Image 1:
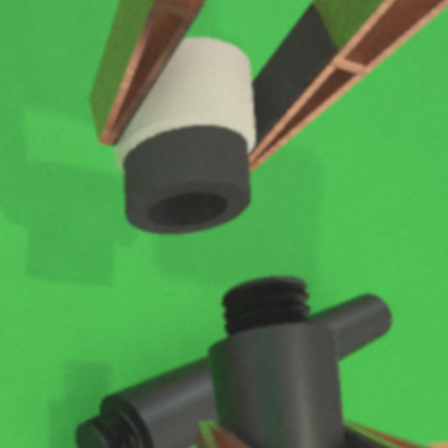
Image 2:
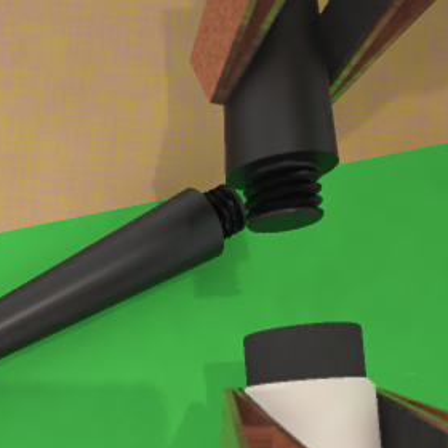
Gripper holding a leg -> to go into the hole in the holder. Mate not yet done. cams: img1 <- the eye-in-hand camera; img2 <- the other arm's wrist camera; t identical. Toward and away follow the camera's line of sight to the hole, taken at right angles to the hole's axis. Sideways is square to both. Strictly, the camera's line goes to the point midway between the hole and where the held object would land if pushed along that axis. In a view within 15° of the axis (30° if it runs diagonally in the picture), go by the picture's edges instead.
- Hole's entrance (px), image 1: [187, 210]
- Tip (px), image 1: [263, 290]
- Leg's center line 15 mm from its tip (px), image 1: [272, 365]
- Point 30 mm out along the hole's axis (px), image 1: [194, 348]
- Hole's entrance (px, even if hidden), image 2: [300, 332]
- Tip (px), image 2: [284, 223]
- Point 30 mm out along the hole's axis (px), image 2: [288, 204]
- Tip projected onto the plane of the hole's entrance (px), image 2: [293, 323]
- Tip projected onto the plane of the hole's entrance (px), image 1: [255, 187]
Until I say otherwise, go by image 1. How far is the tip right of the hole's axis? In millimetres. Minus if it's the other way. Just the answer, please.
13
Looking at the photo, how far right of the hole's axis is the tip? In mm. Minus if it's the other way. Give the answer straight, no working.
13
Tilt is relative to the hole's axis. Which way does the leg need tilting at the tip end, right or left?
Right
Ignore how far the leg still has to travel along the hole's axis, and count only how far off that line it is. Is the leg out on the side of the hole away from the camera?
No
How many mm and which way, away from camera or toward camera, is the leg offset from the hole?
6 mm toward the camera.
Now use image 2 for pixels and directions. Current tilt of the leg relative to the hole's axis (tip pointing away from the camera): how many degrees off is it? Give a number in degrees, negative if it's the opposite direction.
3
